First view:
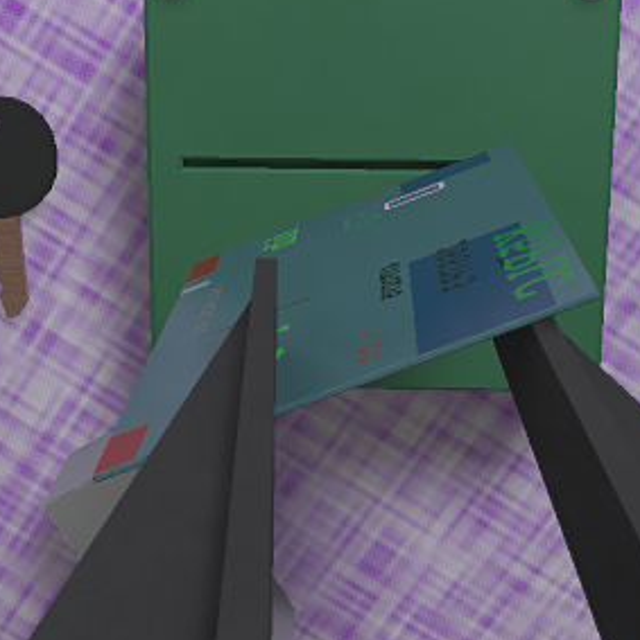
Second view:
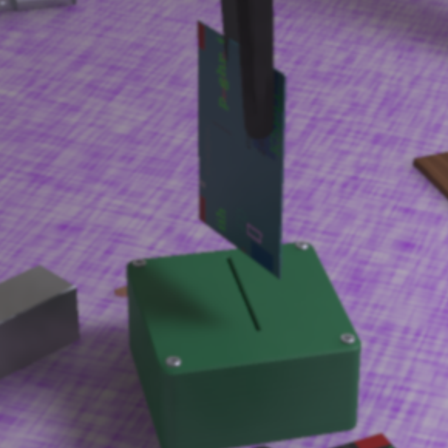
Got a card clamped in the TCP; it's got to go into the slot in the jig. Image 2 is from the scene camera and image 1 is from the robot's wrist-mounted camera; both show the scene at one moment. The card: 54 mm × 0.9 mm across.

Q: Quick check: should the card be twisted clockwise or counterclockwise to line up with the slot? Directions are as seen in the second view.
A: clockwise
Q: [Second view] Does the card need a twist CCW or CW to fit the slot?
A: It needs a 22.5° twist CW.
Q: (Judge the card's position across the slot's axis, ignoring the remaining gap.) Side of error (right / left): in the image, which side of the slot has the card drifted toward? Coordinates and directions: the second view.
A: Left
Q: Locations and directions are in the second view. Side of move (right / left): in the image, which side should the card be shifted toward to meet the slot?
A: Right
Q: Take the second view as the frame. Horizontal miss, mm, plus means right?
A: -1.4 mm
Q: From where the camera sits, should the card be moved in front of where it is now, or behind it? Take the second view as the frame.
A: behind
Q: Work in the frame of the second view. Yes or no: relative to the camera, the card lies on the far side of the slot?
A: No
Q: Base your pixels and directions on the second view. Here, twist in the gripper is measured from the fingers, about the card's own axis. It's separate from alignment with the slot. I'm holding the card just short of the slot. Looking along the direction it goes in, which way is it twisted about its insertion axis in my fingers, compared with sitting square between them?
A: Counterclockwise
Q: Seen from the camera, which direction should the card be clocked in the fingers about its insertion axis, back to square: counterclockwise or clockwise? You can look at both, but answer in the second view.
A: clockwise
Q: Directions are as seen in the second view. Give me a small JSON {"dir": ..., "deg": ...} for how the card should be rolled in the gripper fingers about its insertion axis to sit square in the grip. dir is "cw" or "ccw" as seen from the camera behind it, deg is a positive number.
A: {"dir": "cw", "deg": 22.4}
